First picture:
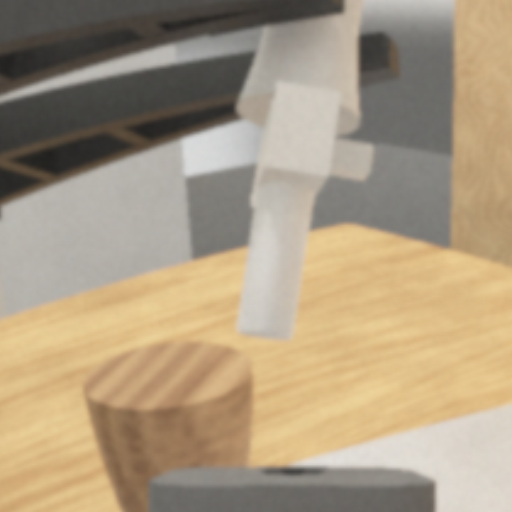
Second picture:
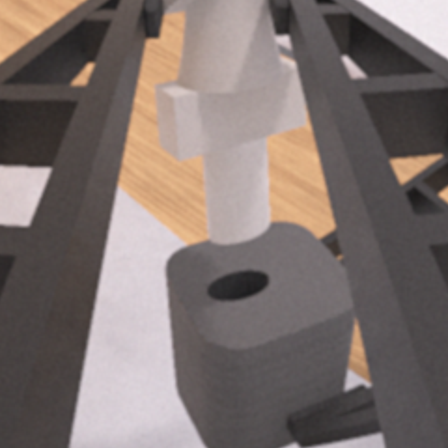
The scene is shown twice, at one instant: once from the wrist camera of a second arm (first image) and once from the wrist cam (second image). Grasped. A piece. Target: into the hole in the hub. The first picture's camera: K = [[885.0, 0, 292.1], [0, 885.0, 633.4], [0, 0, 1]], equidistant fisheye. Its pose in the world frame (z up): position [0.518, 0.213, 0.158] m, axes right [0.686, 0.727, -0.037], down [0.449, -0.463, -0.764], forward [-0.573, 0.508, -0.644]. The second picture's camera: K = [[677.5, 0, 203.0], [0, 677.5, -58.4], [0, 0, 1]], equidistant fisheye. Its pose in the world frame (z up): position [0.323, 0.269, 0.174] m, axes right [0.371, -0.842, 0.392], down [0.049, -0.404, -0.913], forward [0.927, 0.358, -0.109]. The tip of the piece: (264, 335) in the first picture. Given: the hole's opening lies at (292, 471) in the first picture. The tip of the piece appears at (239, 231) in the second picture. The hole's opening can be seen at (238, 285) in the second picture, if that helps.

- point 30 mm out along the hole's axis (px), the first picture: (292, 241)
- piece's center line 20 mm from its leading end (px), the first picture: (286, 188)
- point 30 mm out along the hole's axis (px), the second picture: (237, 165)
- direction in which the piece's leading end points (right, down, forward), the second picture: [0.06, 0.99, 0.12]
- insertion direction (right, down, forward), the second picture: [0.03, 0.97, 0.26]
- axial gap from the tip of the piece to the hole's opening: 1.8 cm
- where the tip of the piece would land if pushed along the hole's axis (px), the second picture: (239, 298)
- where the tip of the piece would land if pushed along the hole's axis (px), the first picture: (264, 470)

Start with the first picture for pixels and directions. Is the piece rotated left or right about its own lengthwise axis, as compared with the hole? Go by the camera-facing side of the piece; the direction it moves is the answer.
right

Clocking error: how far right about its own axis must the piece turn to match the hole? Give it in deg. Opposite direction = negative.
-6

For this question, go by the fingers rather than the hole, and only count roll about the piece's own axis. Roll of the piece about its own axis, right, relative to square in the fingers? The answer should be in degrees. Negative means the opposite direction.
+29

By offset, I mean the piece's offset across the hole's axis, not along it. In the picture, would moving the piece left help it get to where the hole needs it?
No

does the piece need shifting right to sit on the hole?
yes

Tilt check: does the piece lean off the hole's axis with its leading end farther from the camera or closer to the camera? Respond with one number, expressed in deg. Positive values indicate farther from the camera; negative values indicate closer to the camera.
+1

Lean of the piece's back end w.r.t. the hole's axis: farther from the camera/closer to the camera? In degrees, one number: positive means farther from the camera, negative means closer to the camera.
-1

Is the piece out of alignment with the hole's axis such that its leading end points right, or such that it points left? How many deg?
8° left

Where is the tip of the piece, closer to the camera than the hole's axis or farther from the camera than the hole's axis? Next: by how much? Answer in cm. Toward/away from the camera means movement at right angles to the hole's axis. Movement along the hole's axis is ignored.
0.2 cm farther

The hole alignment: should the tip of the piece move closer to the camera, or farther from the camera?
closer

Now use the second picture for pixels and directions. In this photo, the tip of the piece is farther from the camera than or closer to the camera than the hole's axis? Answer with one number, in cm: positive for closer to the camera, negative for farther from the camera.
+0.4

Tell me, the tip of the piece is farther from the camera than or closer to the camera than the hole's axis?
closer
